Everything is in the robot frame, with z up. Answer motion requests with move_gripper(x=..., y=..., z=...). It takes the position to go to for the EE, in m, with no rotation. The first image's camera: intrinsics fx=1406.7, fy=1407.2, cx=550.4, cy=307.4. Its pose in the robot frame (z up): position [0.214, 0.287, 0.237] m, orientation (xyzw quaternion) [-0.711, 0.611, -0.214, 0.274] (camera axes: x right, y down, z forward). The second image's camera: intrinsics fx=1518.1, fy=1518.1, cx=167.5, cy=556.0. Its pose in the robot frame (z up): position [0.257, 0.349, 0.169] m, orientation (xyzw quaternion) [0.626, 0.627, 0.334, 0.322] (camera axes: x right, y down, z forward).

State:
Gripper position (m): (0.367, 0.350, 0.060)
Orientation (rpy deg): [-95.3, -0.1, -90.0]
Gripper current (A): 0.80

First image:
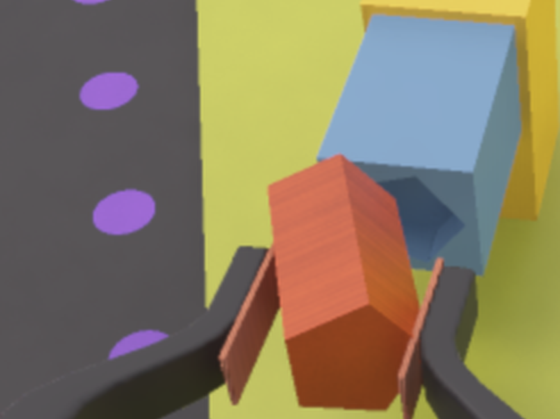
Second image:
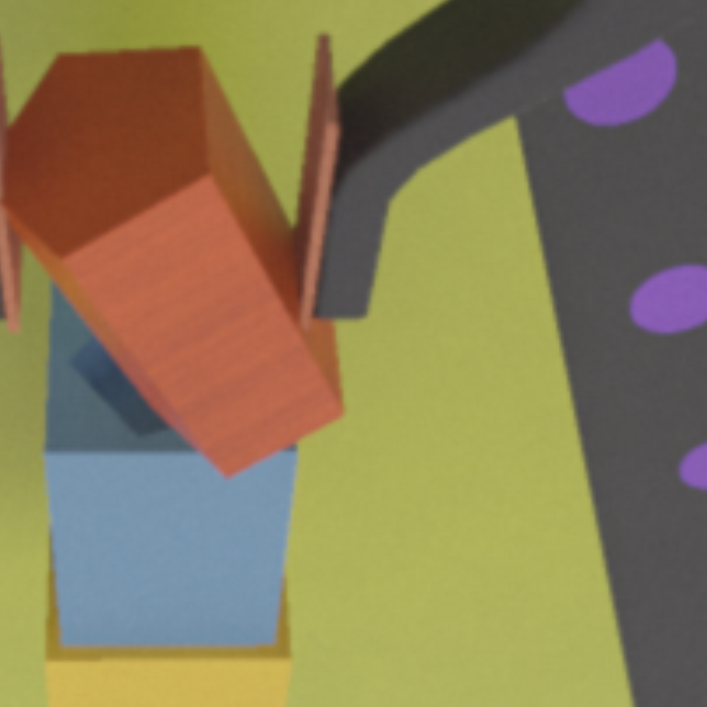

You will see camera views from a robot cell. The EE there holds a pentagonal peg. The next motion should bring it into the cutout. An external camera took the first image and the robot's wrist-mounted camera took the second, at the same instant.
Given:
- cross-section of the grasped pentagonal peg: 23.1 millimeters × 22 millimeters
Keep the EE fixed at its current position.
move_gripper(x=0.367, y=0.350, z=0.060)
